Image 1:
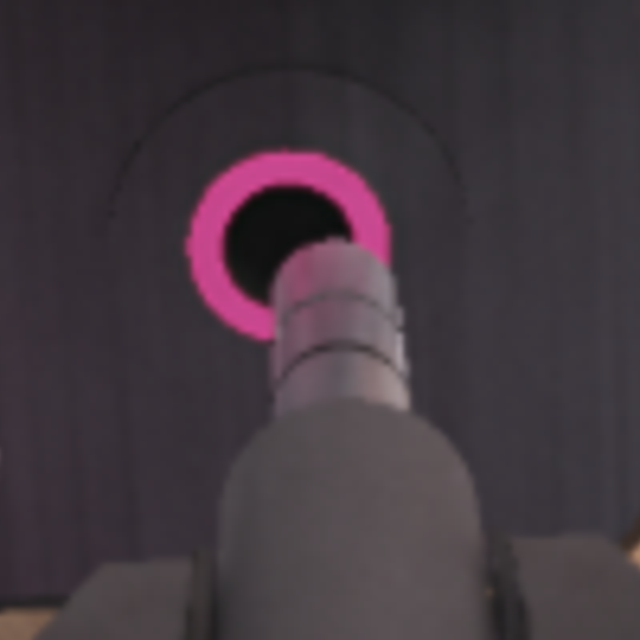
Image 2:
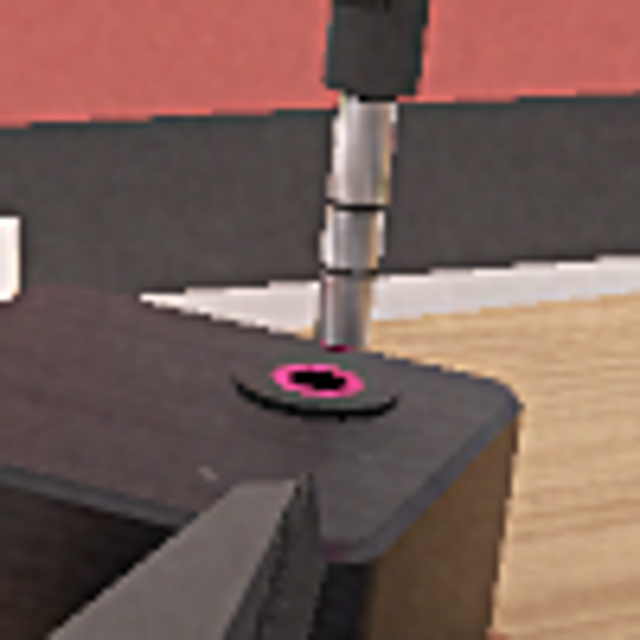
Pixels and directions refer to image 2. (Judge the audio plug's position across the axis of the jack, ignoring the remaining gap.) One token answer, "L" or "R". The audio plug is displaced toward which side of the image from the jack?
R

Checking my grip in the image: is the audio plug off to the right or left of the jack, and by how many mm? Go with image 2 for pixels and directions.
Right, 2.1 mm

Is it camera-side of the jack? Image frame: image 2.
No.

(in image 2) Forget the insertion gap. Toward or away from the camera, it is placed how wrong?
Too far away from the camera

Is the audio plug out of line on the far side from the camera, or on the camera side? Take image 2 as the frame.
On the far side from the camera, 1.6 mm.
